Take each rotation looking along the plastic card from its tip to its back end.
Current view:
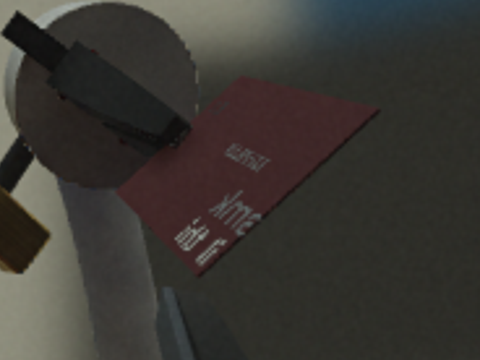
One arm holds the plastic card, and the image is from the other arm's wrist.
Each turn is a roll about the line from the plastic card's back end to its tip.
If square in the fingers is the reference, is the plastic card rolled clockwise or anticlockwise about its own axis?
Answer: clockwise

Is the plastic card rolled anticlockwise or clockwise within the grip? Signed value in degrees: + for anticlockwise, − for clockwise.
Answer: -11
